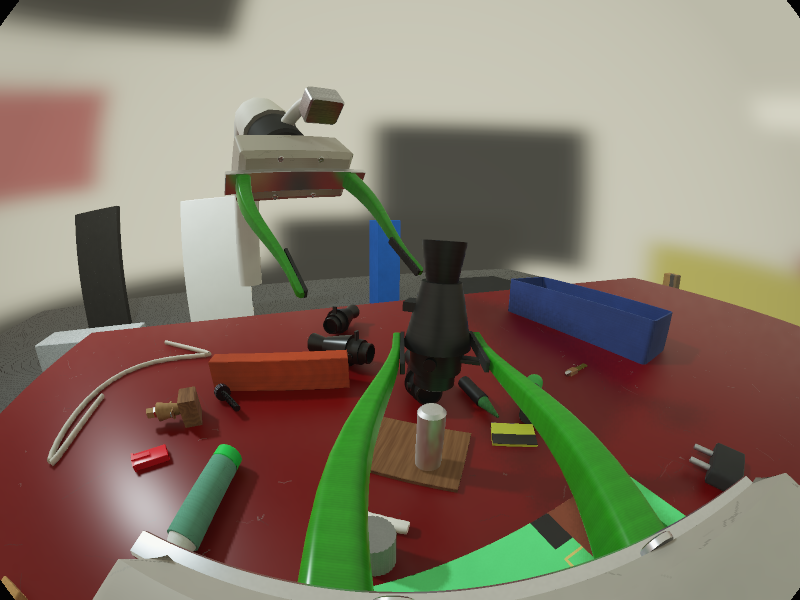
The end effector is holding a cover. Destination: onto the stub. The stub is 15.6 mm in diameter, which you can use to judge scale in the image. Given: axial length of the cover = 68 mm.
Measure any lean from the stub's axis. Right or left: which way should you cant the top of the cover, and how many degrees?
Left, 2 degrees
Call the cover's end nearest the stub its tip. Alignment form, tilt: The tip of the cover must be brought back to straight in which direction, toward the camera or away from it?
The tip must be brought back 2° away from the camera.
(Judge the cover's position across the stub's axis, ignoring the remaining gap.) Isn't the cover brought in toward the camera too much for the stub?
Yes
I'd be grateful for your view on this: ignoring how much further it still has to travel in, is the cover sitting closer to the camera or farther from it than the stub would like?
closer
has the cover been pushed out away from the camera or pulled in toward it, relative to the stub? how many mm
pulled in toward the camera, 2.1 mm
